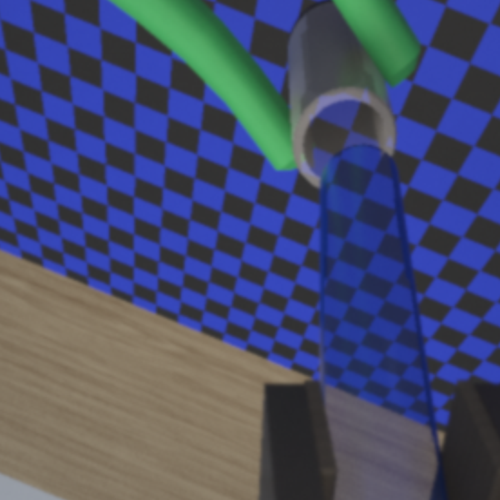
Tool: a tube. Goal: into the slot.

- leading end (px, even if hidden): (358, 181)
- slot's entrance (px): (344, 143)
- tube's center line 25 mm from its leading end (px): (364, 259)
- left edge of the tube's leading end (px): (324, 189)
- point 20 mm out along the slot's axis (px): (352, 199)
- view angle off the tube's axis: 25 degrees
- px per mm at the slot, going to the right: 5.9
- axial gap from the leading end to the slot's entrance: 12.8 mm
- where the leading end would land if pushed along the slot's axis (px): (353, 147)
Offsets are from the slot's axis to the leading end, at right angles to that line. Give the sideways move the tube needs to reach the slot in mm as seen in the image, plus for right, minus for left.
-1.3 mm
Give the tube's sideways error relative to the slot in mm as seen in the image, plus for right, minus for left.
+1.3 mm
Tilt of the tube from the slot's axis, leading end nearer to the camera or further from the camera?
further
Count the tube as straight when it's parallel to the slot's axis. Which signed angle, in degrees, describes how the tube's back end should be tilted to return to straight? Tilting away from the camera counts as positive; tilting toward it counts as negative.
+2°
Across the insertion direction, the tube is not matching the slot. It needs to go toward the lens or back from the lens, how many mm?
Toward the lens, 1.0 mm.
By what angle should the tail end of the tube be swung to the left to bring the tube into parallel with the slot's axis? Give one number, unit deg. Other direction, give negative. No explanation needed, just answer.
-2
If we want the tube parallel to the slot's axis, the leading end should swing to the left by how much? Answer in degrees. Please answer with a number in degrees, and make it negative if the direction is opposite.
2
